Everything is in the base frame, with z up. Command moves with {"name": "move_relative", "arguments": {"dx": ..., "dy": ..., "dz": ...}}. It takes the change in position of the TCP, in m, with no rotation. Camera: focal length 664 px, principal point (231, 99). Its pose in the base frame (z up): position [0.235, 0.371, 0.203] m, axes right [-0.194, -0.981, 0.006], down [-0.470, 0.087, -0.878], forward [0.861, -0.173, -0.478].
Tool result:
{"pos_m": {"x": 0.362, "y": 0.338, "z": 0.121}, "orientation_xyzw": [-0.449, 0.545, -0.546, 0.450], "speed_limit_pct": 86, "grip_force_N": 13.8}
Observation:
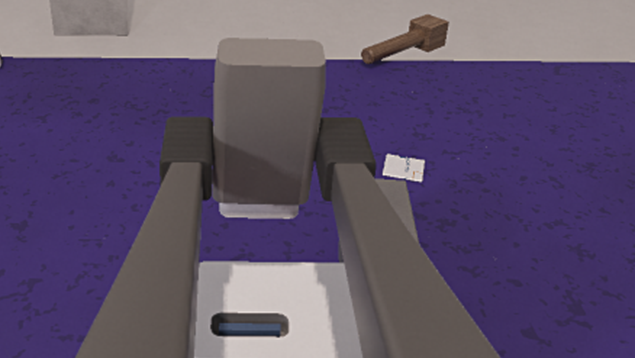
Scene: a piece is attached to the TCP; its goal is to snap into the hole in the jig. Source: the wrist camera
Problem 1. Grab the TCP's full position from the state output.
{"x": 0.362, "y": 0.338, "z": 0.121}

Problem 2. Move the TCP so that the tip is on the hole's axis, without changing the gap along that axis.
{"name": "move_relative", "arguments": {"dx": -0.011, "dy": 0.004, "dz": 0.000}}
